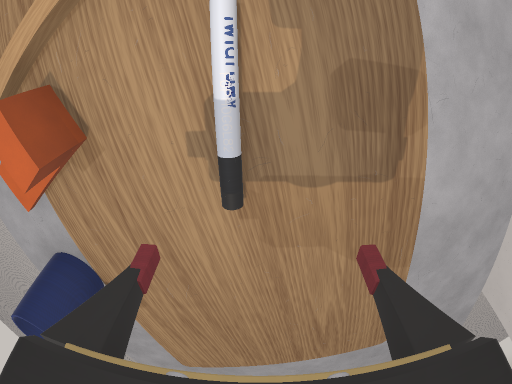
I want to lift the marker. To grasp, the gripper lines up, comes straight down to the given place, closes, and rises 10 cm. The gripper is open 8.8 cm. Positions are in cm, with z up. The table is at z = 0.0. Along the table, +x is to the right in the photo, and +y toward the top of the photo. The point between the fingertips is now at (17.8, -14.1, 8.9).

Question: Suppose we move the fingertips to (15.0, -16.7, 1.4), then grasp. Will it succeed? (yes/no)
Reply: no
